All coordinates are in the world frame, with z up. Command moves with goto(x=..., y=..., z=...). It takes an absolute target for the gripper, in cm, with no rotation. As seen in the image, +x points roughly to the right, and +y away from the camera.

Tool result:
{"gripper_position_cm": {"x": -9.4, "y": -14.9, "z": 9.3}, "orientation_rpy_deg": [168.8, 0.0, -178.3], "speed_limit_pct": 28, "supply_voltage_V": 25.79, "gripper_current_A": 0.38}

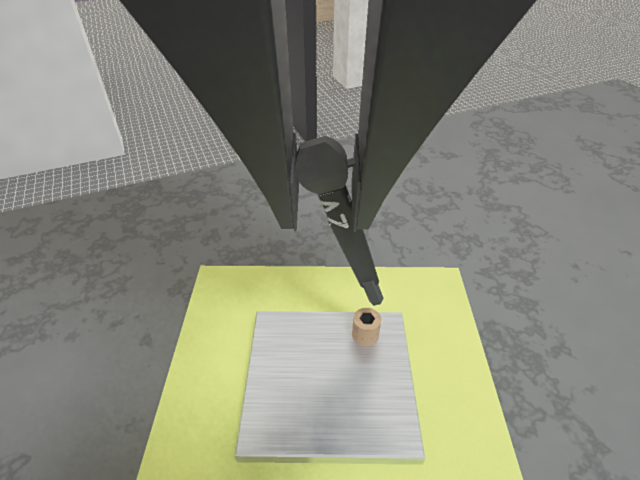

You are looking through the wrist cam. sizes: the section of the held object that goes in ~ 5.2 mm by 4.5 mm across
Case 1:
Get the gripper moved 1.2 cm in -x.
goto(x=-10.6, y=-14.9, z=9.3)
